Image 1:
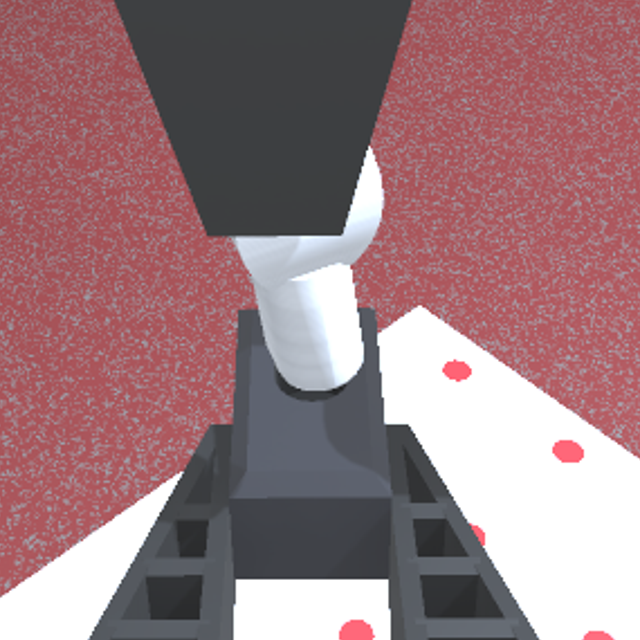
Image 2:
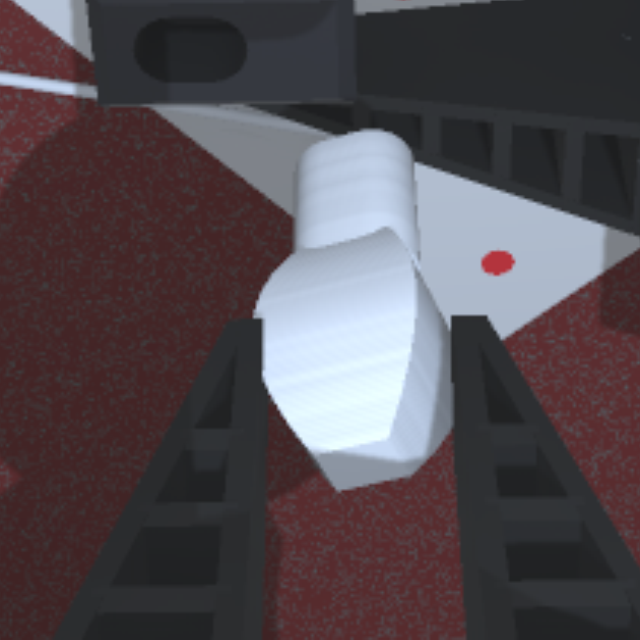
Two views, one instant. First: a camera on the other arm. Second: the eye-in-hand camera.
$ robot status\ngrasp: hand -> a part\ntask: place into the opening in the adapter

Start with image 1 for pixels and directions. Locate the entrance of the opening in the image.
(311, 361)
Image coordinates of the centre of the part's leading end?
(314, 348)
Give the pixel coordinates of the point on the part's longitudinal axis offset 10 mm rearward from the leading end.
(300, 272)
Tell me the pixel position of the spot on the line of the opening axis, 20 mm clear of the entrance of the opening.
(309, 231)
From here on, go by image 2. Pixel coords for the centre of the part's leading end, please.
(354, 162)
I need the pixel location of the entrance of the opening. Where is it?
(190, 50)
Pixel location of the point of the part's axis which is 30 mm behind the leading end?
(361, 419)
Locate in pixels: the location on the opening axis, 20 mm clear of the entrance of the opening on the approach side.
(176, 169)
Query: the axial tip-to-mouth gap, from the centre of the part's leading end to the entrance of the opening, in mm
19.6 mm
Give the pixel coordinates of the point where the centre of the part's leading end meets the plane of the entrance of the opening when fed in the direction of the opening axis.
(351, 46)
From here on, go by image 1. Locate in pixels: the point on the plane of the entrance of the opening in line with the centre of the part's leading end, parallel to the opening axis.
(315, 482)
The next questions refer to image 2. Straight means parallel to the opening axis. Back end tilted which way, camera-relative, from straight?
Away from the camera.
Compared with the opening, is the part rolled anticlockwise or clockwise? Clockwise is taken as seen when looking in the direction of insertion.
Anticlockwise
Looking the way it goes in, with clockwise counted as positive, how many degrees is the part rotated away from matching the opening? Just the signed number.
-19
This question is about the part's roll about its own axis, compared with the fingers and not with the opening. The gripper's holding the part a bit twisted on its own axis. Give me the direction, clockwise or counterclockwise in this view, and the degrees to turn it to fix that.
Clockwise, 19°
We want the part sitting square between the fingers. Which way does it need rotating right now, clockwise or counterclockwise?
It needs rotating clockwise, by 19°.
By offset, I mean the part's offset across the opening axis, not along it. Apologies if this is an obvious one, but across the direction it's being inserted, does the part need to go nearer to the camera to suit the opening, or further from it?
further
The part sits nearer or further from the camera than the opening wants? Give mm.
Nearer, 1.6 mm.
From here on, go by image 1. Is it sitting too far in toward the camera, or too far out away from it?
Too far in toward the camera
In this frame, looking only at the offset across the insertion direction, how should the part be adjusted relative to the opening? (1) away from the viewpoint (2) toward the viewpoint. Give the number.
1
